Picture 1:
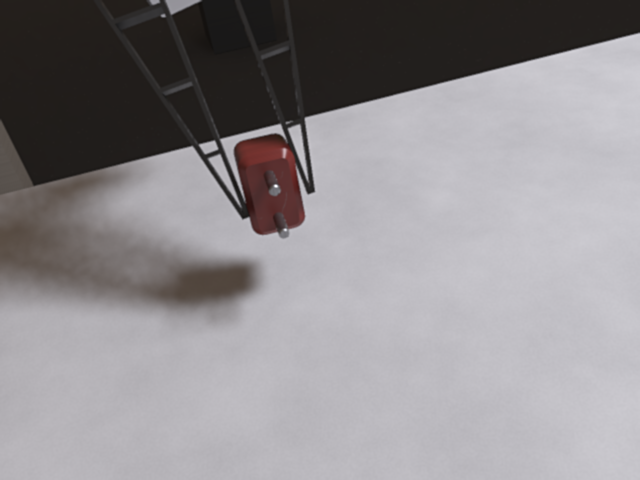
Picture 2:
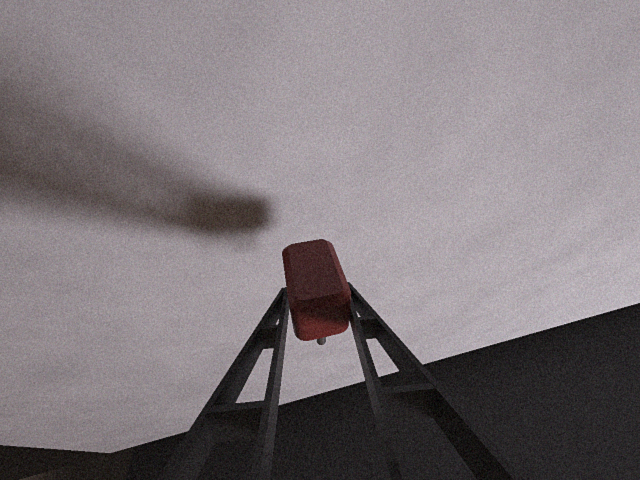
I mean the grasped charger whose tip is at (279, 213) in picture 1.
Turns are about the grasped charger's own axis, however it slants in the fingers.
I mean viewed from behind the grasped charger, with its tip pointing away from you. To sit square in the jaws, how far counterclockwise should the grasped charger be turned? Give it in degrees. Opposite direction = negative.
-8
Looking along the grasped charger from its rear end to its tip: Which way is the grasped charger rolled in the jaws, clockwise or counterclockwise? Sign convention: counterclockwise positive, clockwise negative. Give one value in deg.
8
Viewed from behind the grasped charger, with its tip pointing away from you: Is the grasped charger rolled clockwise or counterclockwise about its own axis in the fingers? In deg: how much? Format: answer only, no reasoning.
8° counterclockwise
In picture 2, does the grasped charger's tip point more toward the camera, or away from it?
Away
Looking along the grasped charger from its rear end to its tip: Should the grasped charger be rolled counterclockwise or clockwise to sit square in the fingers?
Clockwise
